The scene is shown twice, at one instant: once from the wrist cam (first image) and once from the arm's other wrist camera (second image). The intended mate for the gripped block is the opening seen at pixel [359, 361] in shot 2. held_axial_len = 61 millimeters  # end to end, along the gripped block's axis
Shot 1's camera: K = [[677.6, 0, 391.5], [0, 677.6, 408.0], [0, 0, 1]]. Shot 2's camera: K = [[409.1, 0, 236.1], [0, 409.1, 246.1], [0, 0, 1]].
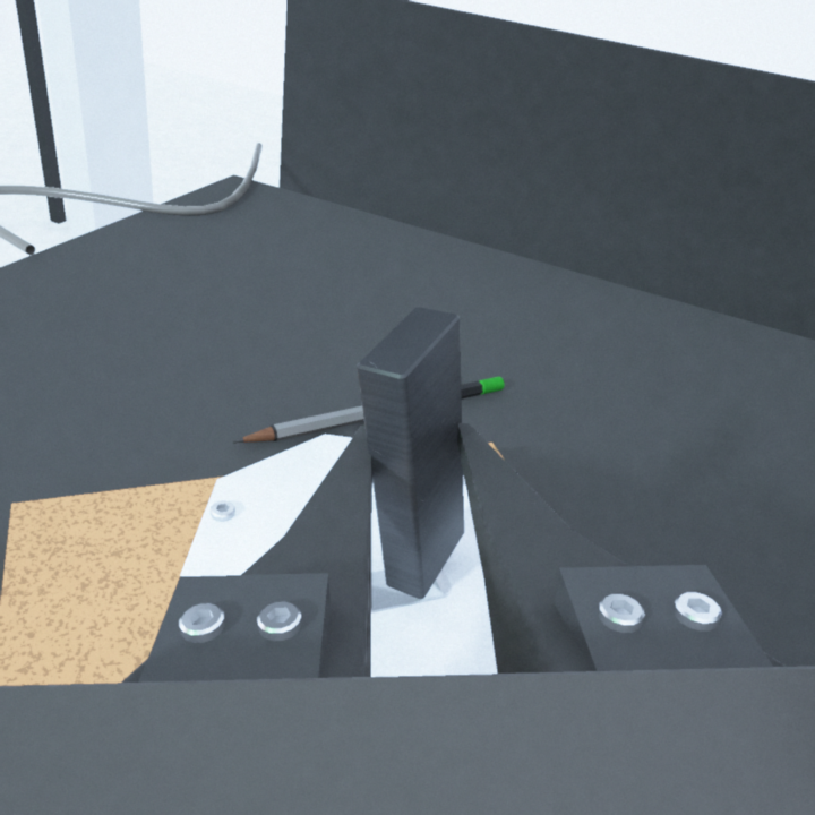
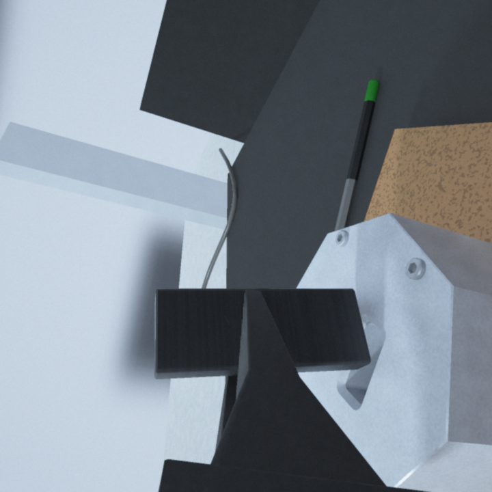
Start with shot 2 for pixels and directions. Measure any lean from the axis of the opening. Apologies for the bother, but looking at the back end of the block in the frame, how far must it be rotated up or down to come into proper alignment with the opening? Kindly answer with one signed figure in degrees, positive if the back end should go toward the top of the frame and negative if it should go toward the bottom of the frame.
+10°
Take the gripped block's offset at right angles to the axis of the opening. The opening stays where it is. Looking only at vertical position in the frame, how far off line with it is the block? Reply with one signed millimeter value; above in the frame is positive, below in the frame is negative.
+9.5 mm
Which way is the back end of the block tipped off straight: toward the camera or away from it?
The back end is tipped away from the camera.
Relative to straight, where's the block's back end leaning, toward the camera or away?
It's leaning away from the camera.
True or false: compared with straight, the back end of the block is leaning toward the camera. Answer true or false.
false
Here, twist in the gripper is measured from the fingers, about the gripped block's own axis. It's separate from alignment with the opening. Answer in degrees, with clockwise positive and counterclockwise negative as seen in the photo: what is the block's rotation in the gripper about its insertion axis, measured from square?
+31°
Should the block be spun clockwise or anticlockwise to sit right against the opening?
clockwise
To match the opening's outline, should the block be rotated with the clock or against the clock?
with
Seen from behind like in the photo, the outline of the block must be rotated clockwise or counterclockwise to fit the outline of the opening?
clockwise
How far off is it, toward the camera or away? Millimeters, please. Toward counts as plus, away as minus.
+1.5 mm
